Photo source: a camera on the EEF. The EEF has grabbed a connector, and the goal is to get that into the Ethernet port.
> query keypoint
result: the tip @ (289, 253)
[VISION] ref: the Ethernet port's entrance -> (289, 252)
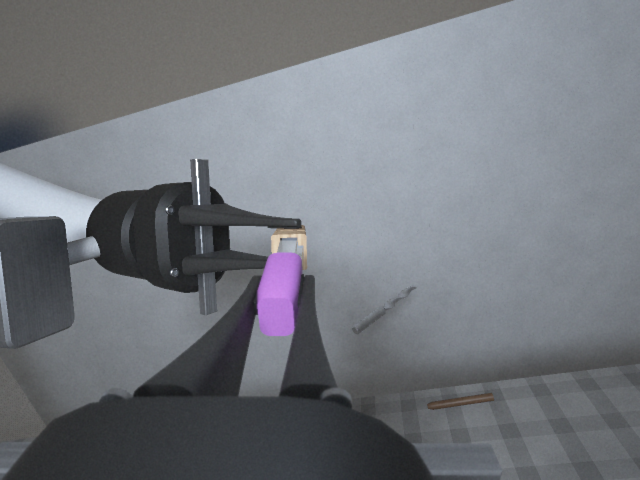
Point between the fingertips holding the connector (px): (283, 279)
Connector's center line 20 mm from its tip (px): (283, 279)
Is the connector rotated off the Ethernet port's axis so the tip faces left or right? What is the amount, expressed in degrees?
3.8 deg right
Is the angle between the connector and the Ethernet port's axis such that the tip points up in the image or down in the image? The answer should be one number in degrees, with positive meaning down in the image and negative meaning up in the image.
-18.4
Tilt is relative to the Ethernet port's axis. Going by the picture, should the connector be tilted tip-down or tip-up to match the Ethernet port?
tip-down
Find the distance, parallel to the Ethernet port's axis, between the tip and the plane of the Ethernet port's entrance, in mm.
Can't tell exactly when looking along the axis: about 0 to 5 mm. A side view would settle it.
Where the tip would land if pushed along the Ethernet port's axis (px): (289, 252)
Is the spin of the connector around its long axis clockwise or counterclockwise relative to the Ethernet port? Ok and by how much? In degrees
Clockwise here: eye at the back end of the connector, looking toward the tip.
0.0 deg
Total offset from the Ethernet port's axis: 0.1 mm
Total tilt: 18.8 deg
